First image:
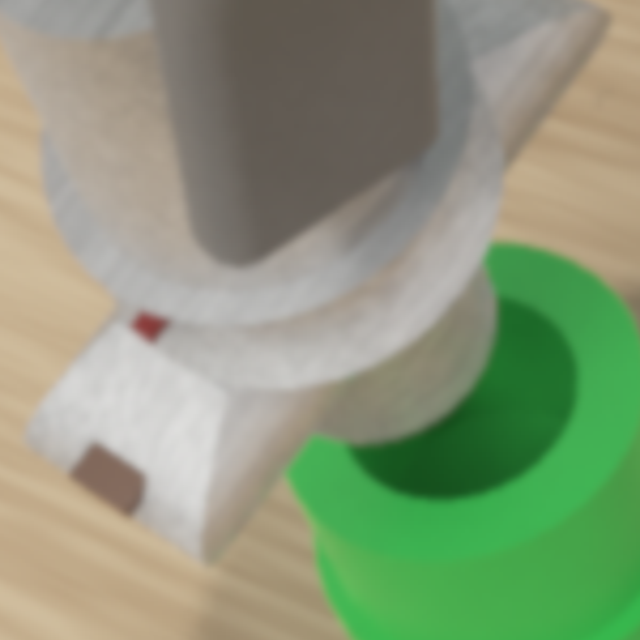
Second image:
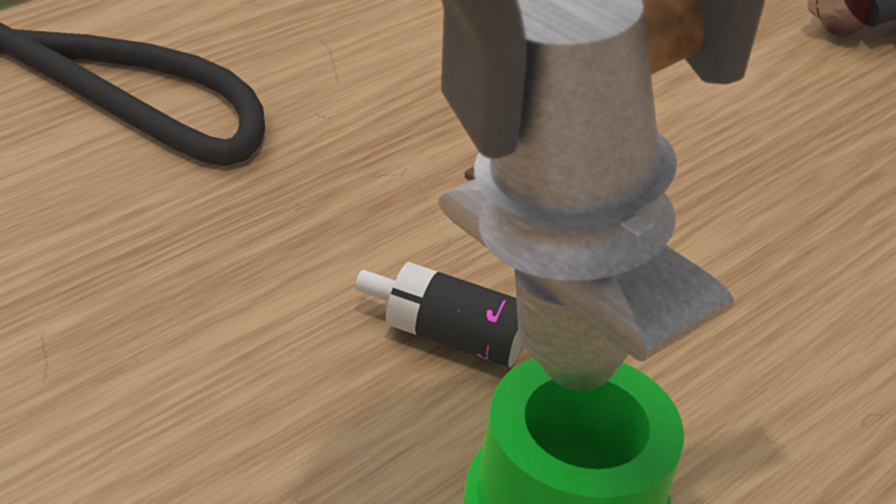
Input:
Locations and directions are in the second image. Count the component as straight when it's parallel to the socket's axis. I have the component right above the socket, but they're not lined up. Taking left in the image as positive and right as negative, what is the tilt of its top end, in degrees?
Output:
11°
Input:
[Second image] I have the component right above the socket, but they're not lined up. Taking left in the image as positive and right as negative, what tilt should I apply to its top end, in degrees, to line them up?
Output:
-11°
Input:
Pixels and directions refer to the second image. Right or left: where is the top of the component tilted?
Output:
left
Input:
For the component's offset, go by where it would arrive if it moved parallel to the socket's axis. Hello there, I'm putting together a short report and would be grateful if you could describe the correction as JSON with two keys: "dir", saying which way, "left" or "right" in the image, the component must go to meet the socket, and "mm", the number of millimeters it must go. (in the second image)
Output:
{"dir": "right", "mm": 3.2}
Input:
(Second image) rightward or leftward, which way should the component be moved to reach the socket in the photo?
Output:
rightward
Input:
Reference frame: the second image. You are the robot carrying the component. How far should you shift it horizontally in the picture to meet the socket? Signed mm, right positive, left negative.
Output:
+3.2 mm
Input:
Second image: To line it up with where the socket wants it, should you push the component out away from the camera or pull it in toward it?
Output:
Pull in
